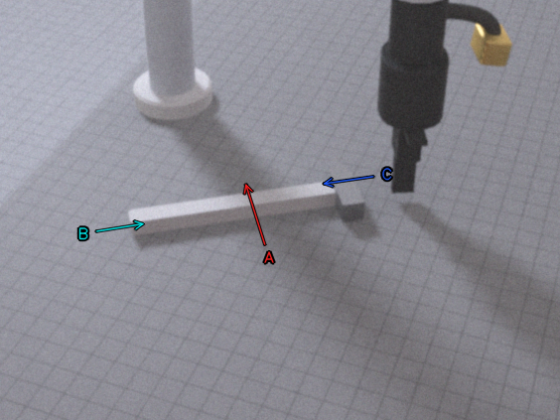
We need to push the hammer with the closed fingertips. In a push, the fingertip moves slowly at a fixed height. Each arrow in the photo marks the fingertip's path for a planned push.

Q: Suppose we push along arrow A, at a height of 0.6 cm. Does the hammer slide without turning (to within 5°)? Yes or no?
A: No
